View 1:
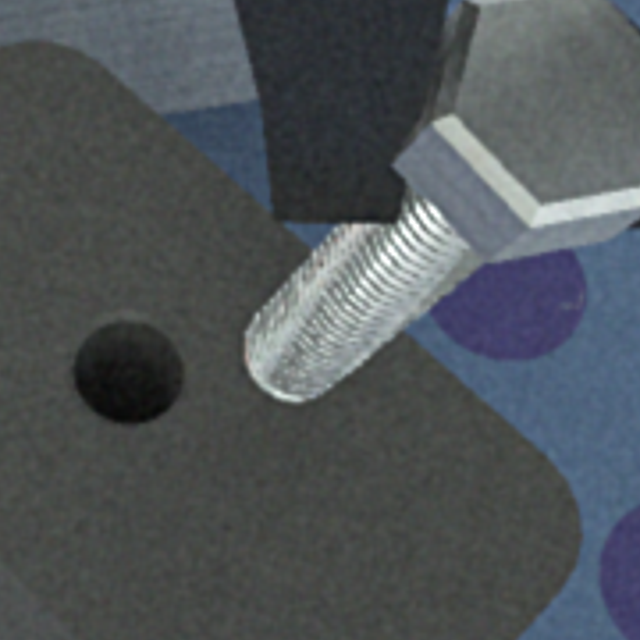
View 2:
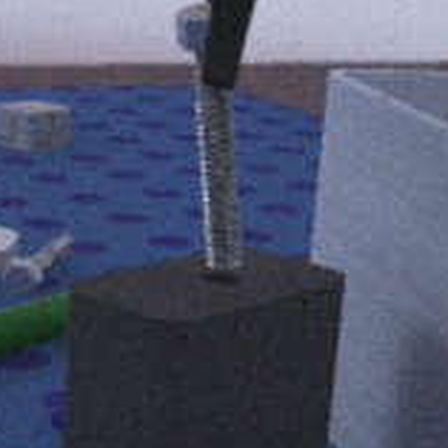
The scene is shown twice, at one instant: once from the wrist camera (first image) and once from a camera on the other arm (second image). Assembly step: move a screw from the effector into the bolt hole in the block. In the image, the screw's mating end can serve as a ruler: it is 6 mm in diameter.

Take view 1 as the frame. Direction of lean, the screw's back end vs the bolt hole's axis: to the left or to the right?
Right
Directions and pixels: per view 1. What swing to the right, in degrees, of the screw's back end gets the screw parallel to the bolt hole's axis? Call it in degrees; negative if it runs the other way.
-7.8
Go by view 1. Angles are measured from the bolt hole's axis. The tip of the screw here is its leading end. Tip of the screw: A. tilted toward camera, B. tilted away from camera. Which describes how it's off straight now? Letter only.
B
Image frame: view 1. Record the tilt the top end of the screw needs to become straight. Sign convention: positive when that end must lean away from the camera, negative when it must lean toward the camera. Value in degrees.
6.5°
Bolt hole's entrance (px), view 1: (129, 369)
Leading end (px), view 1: (292, 352)
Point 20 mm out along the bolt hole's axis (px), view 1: (157, 224)
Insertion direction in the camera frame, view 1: [-0.06, 0.42, 0.91]
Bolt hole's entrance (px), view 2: (222, 277)
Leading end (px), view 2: (224, 264)
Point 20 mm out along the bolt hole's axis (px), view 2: (231, 163)
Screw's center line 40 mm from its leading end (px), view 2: (209, 24)
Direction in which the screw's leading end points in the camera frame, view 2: [0.07, 0.91, 0.42]
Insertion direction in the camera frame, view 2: [-0.07, 0.94, 0.32]
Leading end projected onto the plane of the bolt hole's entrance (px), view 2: (222, 292)
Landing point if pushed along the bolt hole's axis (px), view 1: (280, 382)
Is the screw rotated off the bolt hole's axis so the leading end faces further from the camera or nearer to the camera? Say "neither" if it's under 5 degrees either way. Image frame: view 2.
Further
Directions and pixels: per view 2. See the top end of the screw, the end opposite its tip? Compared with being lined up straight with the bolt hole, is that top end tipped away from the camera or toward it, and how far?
Toward the camera, 6.5 degrees.
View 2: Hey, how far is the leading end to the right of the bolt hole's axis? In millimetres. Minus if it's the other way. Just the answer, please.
0
